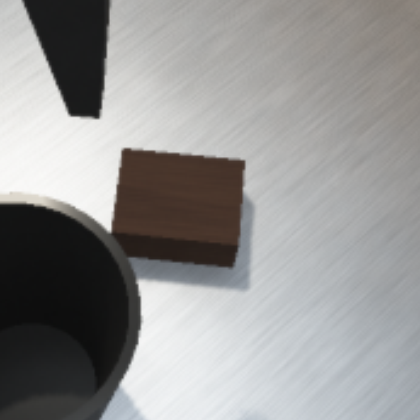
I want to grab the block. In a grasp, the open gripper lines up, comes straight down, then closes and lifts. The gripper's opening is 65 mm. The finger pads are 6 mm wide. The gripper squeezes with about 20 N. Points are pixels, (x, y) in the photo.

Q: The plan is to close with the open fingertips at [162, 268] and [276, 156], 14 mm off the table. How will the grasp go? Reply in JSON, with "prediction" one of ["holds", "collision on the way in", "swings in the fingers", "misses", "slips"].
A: {"prediction": "slips"}
